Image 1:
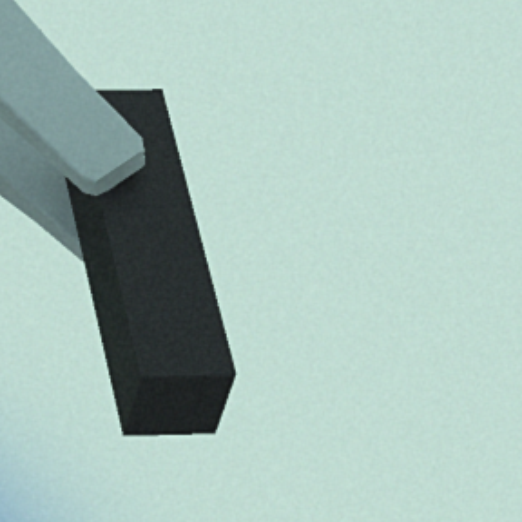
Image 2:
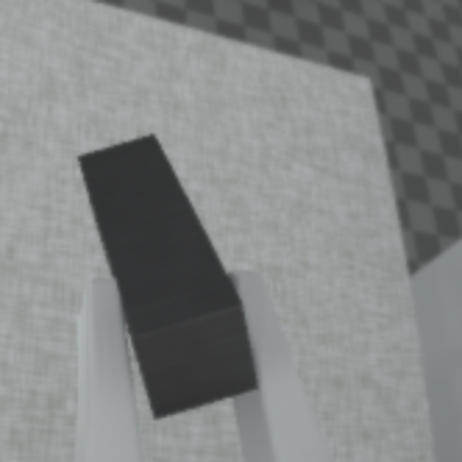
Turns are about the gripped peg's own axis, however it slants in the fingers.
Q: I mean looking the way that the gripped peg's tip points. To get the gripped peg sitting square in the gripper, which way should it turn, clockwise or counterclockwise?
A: Clockwise
